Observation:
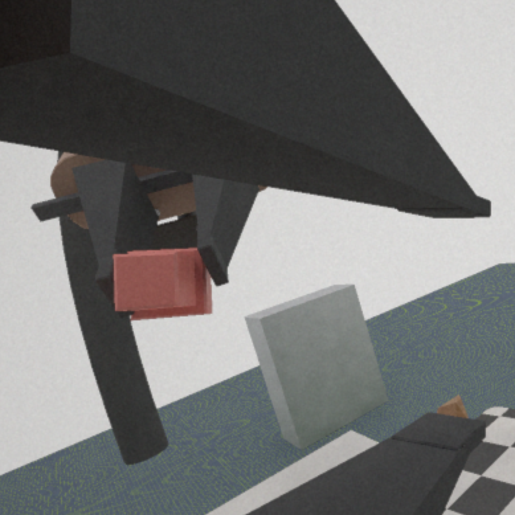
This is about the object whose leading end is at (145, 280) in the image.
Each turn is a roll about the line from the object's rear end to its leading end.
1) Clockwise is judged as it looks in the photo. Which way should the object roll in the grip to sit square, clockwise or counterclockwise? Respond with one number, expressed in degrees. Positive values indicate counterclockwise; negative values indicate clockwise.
16
